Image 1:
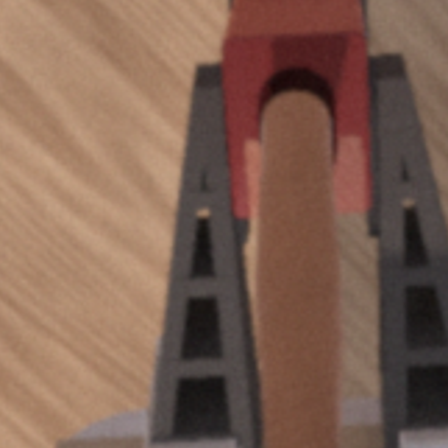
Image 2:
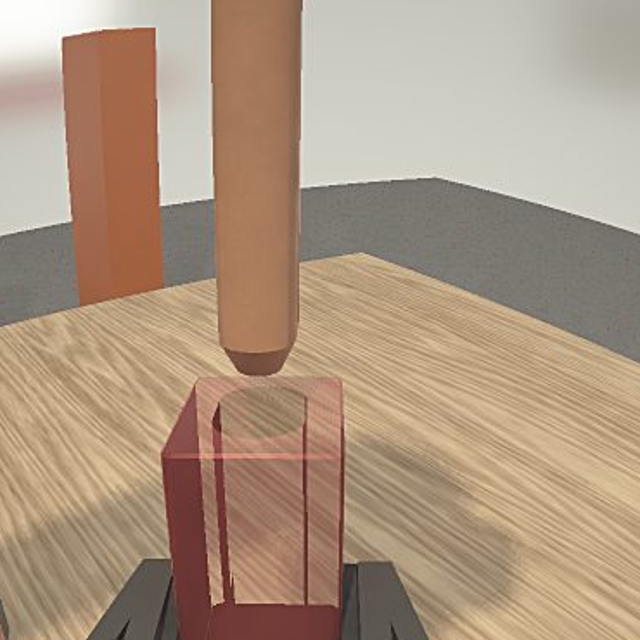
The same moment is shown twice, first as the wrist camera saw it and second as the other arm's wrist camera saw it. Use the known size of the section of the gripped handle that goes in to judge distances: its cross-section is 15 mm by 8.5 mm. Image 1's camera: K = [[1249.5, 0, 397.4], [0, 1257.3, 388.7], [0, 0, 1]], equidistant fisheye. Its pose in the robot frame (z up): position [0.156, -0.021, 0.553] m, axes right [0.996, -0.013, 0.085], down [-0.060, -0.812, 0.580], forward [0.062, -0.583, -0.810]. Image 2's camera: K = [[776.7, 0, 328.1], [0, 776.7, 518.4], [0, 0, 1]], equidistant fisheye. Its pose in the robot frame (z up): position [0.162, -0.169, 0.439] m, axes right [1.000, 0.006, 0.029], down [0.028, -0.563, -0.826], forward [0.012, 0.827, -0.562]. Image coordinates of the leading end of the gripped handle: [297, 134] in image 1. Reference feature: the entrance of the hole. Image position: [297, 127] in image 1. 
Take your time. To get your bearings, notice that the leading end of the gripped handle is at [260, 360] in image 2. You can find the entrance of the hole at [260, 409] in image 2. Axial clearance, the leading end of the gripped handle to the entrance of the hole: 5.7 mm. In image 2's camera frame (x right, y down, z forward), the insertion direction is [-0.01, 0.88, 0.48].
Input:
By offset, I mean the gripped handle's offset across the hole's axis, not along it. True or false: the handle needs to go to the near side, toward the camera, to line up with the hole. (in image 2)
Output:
True
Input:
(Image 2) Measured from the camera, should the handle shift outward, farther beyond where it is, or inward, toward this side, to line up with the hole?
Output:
Inward
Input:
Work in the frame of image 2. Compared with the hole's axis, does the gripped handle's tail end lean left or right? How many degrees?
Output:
0°
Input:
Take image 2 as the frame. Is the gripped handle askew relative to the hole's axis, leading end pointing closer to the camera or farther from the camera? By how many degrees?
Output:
Farther, 5°
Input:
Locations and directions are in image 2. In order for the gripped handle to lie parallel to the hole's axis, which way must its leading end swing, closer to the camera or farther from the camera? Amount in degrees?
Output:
Closer, 5°
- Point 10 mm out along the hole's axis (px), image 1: [296, 152]
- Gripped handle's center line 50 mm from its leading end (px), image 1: [300, 348]
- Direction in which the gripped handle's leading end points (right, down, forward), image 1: [-0.08, -0.58, 0.81]
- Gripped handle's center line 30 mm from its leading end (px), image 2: [257, 94]
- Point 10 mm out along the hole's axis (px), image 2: [258, 326]
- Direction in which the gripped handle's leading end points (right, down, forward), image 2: [-0.02, 0.83, 0.56]
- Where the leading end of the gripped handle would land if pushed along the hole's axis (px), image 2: [261, 406]
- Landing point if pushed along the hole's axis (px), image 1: [297, 120]
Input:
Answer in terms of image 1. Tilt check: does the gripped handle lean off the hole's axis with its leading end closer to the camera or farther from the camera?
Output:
Closer
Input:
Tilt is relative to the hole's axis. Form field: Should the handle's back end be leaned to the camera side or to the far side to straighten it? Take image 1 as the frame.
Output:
The back end should be leaned 5° to the camera side.
